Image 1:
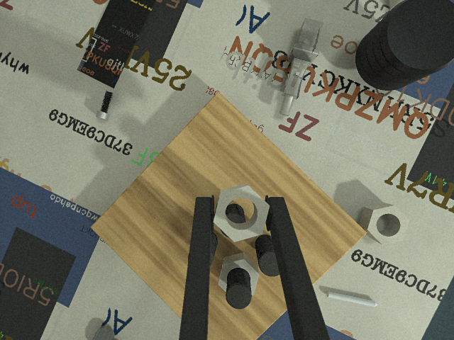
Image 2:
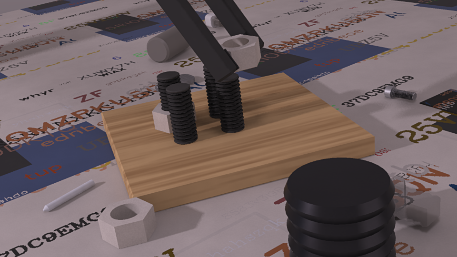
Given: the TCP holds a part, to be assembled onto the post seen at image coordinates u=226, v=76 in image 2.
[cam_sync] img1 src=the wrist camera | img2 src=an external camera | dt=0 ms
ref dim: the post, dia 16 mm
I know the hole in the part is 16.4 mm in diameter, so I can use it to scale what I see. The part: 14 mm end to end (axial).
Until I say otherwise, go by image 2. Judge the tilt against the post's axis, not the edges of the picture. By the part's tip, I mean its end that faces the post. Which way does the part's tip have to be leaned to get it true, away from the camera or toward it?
Toward
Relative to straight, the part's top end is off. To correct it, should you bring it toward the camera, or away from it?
away
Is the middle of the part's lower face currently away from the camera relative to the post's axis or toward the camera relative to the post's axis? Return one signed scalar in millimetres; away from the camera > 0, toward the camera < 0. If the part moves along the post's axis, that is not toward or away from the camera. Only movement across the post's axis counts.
-9.4
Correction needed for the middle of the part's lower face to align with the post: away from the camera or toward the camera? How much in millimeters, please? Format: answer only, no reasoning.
away, 9.4 mm
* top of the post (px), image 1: (232, 226)
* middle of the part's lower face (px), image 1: (239, 208)
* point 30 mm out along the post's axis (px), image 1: (231, 241)
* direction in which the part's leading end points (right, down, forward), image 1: [0.00, -0.02, 1.00]
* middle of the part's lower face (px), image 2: (238, 63)
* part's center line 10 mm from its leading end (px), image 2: (236, 48)
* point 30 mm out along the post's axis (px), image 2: (220, 30)
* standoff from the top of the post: 10.5 mm
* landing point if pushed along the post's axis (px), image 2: (240, 79)
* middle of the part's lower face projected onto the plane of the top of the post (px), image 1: (239, 205)
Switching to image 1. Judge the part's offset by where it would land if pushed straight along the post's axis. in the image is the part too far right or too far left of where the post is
too far right
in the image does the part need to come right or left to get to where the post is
left
